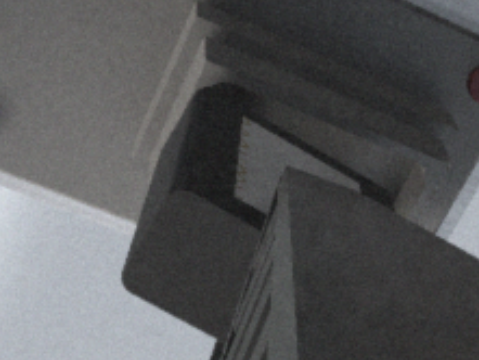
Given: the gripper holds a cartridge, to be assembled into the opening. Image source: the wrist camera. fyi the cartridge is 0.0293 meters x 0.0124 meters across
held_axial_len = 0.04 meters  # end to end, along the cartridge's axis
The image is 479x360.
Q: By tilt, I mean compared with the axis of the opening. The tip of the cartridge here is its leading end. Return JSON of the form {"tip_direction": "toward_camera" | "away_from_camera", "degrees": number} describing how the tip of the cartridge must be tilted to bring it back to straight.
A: {"tip_direction": "toward_camera", "degrees": 6}

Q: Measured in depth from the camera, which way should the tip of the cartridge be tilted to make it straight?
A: Toward the camera

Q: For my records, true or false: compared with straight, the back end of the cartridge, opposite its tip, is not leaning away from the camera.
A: True

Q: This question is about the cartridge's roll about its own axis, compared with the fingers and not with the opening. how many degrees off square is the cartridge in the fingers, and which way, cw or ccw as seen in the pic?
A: 10° cw

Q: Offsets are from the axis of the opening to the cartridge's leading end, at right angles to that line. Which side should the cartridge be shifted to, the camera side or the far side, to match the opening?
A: The far side, 1 mm.

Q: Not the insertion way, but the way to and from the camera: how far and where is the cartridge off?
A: 1 mm too close to the camera

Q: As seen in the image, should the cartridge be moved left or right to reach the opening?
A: Right

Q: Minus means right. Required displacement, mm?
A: -3 mm

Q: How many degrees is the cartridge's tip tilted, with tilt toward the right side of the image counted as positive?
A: 3°

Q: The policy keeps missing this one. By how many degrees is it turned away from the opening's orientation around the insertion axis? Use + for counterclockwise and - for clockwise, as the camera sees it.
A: -6°
